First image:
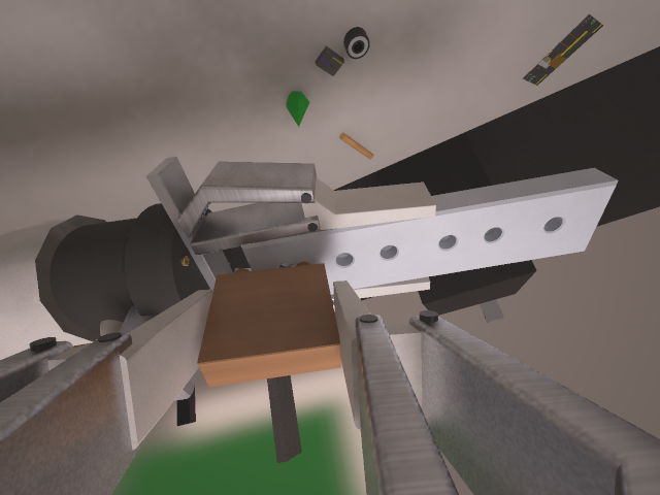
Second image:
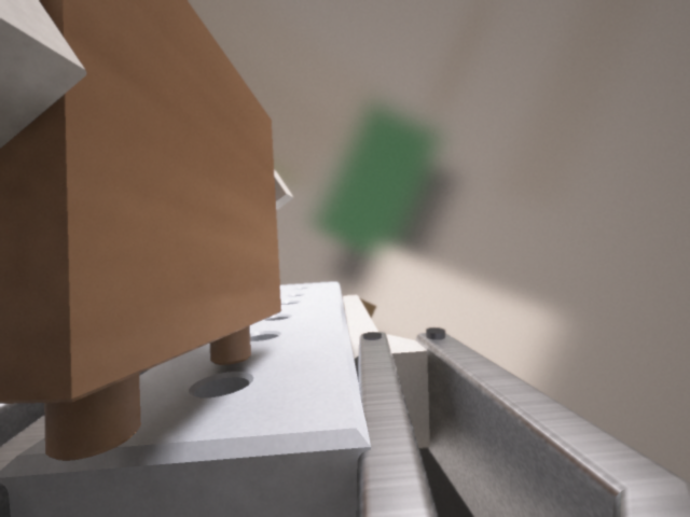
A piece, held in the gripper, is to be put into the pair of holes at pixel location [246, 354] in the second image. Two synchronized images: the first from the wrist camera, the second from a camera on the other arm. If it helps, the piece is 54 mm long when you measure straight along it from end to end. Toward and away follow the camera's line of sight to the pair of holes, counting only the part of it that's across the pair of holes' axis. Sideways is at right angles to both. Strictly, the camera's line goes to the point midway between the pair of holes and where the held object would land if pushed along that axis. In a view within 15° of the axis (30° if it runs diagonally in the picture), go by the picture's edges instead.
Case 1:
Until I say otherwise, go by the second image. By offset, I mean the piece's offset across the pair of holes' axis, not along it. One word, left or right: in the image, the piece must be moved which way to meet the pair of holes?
right
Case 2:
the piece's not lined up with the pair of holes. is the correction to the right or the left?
to the right
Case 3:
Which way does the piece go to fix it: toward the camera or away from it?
Away from the camera, 18.5 mm.
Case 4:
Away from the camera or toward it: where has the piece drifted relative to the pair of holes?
Toward it
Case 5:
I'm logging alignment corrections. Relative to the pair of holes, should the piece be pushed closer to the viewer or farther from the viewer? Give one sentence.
It should be pushed farther from the viewer.
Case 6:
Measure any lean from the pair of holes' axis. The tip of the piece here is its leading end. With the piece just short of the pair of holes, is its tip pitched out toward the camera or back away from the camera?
Out toward the camera
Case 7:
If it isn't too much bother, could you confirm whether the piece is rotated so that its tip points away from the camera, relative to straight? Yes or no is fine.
No
